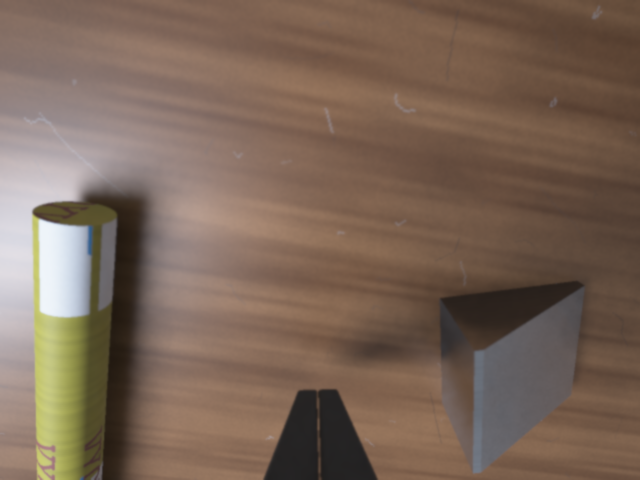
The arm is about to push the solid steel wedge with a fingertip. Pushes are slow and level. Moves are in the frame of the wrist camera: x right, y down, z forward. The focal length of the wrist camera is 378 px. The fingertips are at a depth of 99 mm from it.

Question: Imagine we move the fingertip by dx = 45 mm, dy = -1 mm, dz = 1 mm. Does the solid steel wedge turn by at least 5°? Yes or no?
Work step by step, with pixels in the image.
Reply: The push goes from [317, 399] to [488, 393].
In the image, it goes mostly right.
The center of mass is at [502, 366]. Projected to the push's height, it's at [510, 376].
The push's line passes below the center of mass.
Pushing right, below the center of mass, turns it counterclockwise.
Answer: Yes
